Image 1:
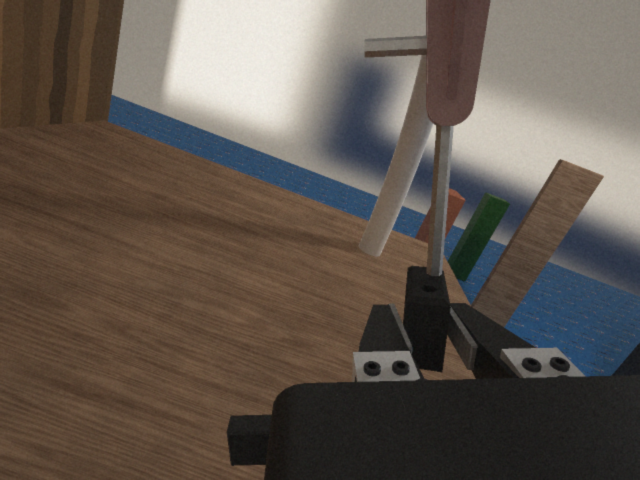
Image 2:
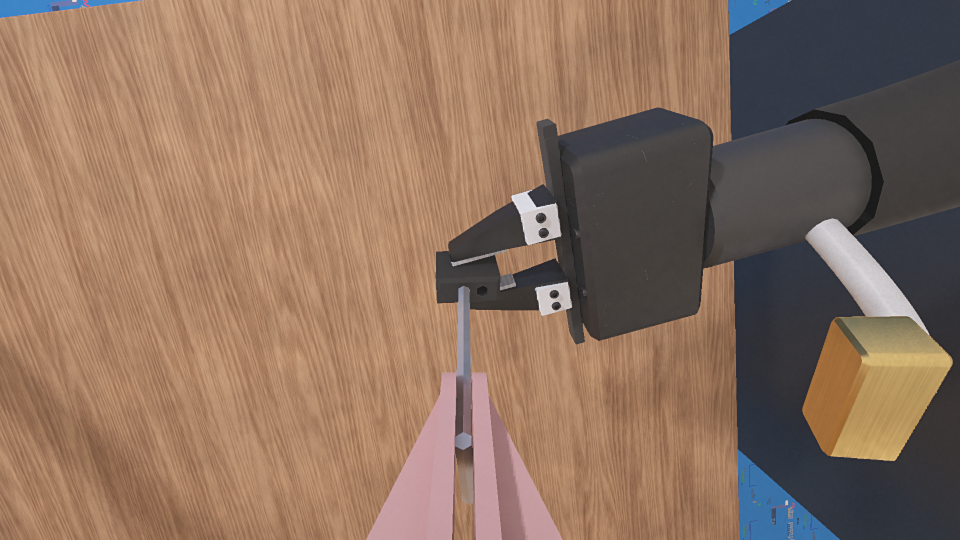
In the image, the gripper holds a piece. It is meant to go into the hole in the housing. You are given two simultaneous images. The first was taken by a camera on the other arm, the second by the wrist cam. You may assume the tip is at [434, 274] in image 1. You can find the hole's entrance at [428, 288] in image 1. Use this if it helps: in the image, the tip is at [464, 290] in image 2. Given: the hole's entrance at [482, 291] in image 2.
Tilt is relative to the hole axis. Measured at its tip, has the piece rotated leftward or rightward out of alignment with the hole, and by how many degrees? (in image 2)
Rightward, 4°
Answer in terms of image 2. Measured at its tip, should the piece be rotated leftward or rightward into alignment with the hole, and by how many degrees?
Leftward, 4°
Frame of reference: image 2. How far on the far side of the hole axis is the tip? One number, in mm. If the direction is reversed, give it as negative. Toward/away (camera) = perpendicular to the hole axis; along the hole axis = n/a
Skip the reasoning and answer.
-3.3
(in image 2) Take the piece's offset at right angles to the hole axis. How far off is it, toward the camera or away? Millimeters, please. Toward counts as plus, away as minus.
+3.3 mm
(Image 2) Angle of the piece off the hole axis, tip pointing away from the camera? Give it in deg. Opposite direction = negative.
-1
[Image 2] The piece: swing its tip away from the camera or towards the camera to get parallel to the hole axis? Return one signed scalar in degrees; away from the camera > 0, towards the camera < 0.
+1
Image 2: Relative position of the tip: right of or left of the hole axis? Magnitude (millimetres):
8.8 mm left
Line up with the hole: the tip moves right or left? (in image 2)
Right
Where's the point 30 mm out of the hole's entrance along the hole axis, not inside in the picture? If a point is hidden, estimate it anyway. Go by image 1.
[437, 208]
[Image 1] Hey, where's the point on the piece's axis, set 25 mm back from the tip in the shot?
[438, 210]
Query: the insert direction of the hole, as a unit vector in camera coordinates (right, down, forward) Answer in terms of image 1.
[0.00, 0.95, 0.32]
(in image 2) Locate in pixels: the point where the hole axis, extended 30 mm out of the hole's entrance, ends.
[489, 331]
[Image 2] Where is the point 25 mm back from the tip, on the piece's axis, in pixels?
[464, 325]
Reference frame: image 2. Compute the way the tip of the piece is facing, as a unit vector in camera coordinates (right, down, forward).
[-0.03, -0.53, 0.85]
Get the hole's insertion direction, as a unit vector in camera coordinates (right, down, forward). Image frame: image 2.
[-0.09, -0.51, 0.86]
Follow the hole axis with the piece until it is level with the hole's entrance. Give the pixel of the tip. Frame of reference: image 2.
[463, 288]
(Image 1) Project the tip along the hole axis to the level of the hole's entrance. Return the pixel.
[433, 278]
